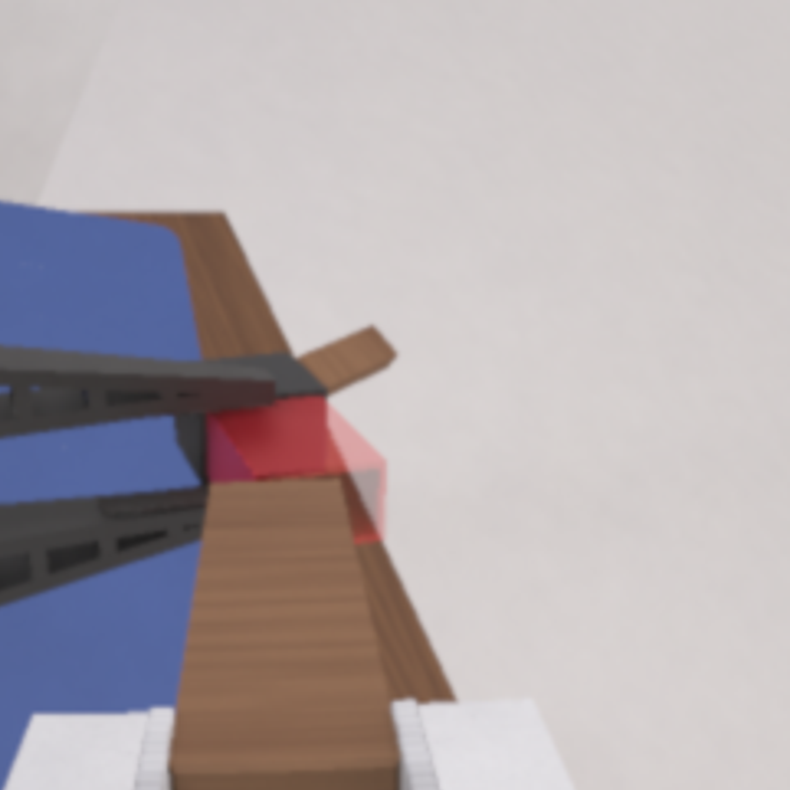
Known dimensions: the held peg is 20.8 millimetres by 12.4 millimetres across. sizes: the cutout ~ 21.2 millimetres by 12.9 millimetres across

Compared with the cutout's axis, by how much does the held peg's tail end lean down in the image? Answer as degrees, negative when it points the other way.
-7
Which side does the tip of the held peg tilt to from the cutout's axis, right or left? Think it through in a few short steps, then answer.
Tip at (276, 516)
50 mm back along its center line: (280, 638)
If it were straight, that would be at (385, 671)
The difference has a component of 101.4 px left
At about 7.7 px/mm, that's 101.4 / 7.7 = 13.2 mm
Its tail end leans asin(13.2 / 50) = 15° that way, so its tip points right
Answer: Right
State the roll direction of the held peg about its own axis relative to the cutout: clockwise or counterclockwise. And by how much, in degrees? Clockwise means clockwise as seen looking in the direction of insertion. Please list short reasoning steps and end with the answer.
Across its tip, its midline runs from (217, 518) to (335, 514)
Matched to the cutout, that would run from (217, 518) to (335, 514)
So it's rolled about 0°
Answer: 0 degrees
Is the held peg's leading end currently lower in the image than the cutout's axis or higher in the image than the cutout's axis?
Higher
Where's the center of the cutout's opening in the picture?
(322, 509)
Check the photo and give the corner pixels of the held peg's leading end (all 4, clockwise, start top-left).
(215, 486), (335, 482), (336, 546), (218, 550)
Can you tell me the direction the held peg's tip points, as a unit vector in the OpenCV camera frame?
[-0.03, -0.29, 0.96]
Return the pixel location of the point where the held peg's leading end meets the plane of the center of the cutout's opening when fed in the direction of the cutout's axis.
(260, 493)
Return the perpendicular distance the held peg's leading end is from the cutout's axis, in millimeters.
11.9
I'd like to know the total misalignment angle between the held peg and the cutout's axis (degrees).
17
